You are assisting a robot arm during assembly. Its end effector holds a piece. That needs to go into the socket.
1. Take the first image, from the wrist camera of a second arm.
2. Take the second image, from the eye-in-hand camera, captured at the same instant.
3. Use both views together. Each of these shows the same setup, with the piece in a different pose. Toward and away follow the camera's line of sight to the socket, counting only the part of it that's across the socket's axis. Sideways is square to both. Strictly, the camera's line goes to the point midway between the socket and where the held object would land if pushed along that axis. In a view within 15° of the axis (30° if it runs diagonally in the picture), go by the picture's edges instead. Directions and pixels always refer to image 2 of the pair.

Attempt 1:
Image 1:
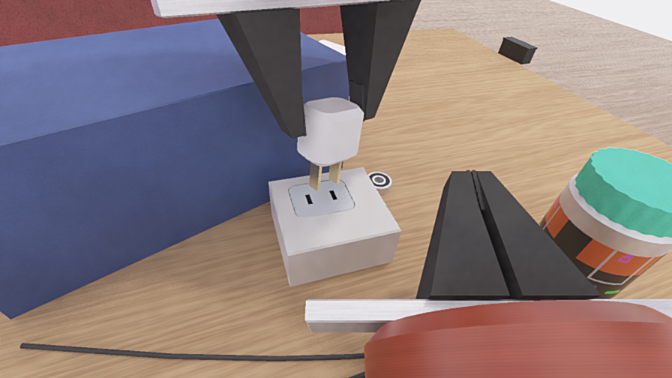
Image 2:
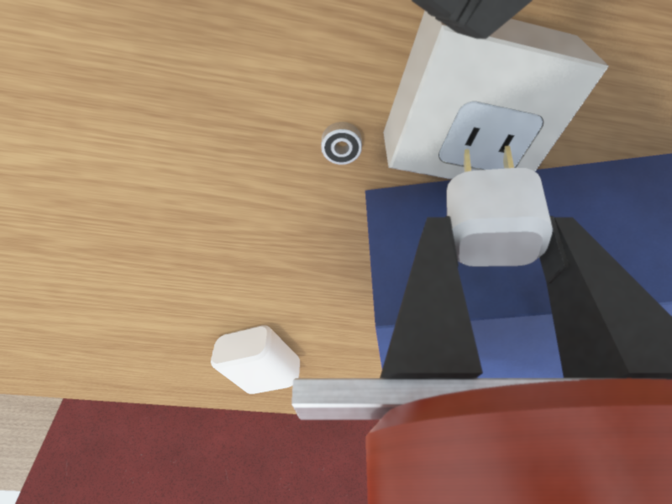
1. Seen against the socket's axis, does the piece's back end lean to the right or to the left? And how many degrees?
9.5° left

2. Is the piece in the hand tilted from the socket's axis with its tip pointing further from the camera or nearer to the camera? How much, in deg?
1.4° nearer

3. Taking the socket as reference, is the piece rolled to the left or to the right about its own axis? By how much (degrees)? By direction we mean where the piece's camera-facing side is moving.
23.7° left

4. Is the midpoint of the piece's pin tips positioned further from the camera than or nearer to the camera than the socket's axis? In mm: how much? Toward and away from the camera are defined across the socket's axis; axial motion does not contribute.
0 mm

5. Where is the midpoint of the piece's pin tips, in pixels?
(486, 154)

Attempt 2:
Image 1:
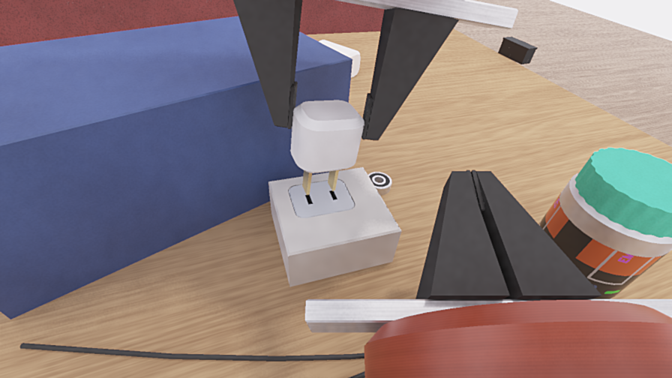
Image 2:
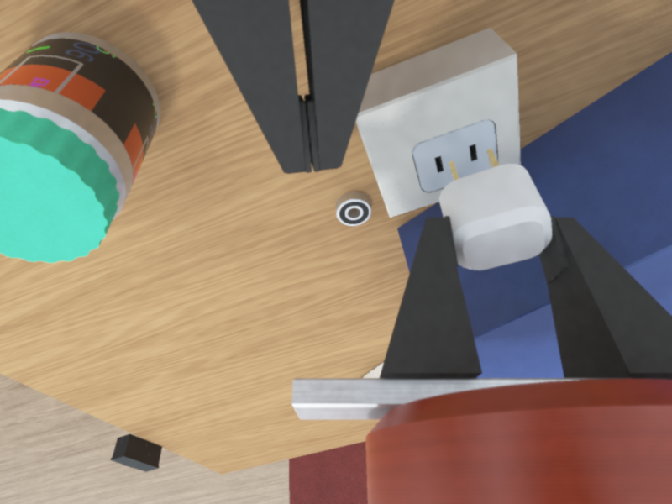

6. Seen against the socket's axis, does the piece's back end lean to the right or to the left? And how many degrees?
4.9° left

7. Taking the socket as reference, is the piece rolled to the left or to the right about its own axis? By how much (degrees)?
3.9° left

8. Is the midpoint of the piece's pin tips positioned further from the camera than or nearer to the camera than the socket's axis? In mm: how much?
4 mm nearer

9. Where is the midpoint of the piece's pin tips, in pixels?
(471, 161)

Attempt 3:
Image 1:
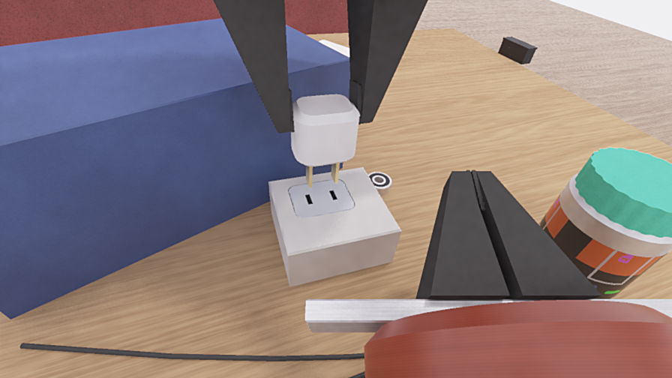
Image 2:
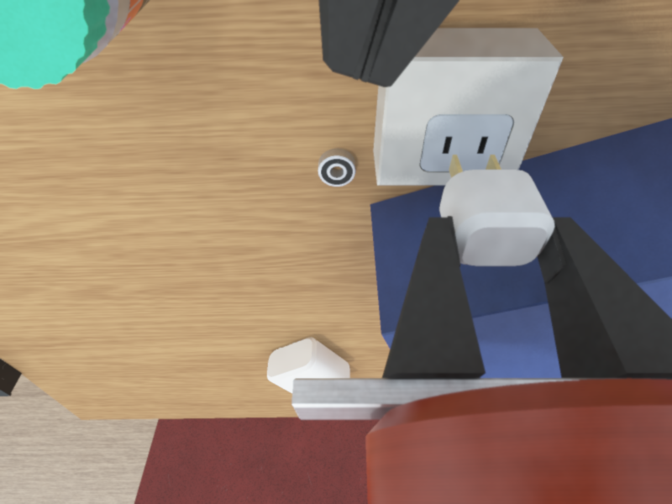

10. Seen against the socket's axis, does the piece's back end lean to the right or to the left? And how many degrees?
0.0°

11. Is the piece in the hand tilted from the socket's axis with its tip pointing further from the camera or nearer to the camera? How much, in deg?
0.0°

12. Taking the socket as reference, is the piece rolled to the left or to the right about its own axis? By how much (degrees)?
0.0°

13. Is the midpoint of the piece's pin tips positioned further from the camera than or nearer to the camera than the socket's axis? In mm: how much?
0 mm

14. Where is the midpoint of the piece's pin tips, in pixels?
(471, 161)

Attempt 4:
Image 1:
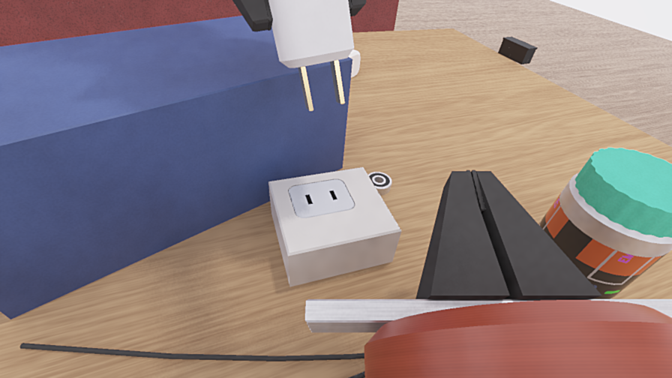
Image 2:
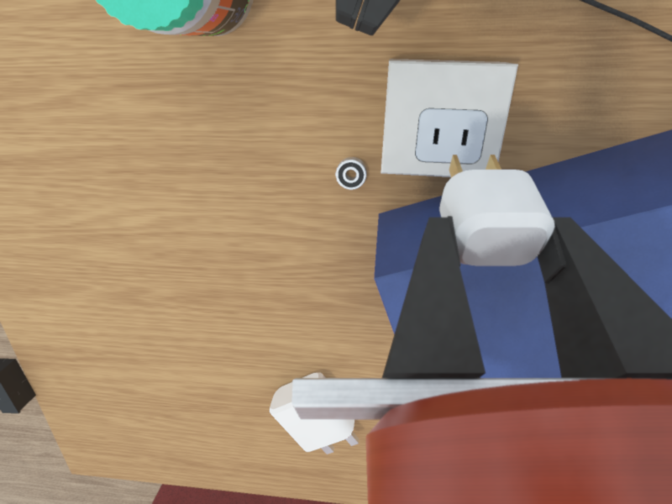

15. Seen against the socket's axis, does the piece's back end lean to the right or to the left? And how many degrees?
6.4° right

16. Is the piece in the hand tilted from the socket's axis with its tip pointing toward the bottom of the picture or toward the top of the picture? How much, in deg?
20.5° up

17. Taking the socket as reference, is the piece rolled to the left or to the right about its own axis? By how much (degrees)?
0.0°

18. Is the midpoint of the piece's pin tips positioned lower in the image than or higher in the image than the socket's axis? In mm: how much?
2 mm higher

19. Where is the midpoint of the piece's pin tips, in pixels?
(471, 161)
